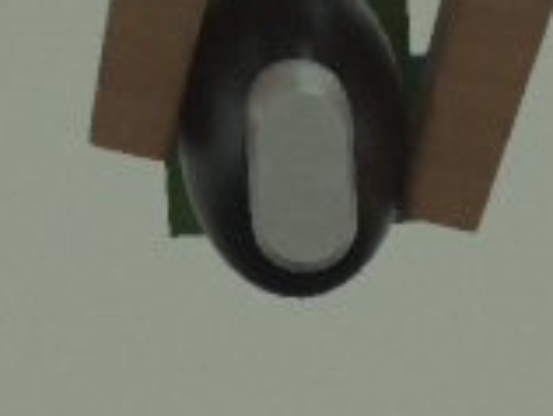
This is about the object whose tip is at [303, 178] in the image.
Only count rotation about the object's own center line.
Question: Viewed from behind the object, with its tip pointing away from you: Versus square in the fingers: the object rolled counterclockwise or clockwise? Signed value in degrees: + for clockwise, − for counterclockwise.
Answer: 17

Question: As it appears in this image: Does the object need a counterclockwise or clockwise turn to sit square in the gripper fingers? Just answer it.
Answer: clockwise

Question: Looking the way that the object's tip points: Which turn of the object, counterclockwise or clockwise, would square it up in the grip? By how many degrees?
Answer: counterclockwise, 17°

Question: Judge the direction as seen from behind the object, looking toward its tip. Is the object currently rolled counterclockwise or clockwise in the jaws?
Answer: clockwise
